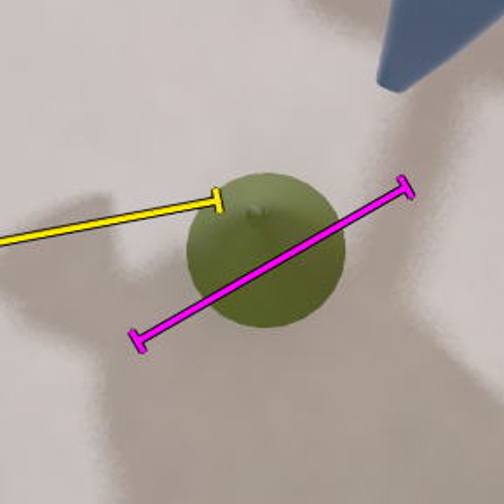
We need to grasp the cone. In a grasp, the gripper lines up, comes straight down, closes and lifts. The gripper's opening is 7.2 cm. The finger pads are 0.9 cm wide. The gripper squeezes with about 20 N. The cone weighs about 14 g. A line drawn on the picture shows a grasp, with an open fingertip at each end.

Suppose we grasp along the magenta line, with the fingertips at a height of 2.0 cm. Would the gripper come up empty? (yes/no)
yes
